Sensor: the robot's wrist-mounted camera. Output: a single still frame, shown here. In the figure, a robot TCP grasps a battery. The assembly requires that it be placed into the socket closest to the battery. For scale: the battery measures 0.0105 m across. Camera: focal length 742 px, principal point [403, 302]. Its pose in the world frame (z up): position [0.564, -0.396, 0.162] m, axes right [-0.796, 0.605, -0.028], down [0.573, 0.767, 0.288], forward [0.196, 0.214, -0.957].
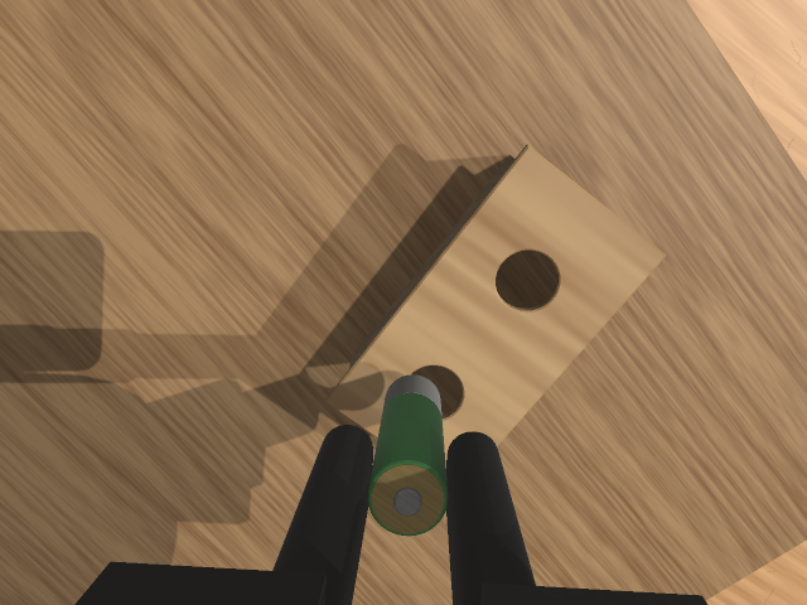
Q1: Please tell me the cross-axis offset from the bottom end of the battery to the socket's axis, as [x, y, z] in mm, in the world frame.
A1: [-1.5, 4.6, 0.0]
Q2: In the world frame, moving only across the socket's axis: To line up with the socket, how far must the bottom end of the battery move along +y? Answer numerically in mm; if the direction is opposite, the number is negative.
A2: +4.6
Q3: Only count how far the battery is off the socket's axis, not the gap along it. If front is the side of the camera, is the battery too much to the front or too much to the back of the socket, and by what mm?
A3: Too much to the front, 2.8 mm.
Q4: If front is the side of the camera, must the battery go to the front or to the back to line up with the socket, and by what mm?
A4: To the back, 2.8 mm.
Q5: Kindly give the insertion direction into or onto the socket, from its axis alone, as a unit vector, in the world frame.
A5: [0.00, 0.00, -1.00]
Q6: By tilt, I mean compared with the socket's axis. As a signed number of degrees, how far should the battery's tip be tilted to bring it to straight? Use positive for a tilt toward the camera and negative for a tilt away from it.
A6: +8°
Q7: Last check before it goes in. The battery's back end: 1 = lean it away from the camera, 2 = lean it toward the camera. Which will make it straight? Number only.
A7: 1
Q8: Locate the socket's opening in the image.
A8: [433, 393]
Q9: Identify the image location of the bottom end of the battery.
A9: [412, 401]
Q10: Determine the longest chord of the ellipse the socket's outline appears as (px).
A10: 60
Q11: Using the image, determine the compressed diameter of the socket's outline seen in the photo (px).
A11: 55
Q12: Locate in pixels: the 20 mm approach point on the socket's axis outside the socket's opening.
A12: [434, 440]
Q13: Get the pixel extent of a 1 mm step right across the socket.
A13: 5.0
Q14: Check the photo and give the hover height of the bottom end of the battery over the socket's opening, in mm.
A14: 9.7
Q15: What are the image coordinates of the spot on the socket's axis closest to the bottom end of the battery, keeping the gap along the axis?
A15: [433, 414]
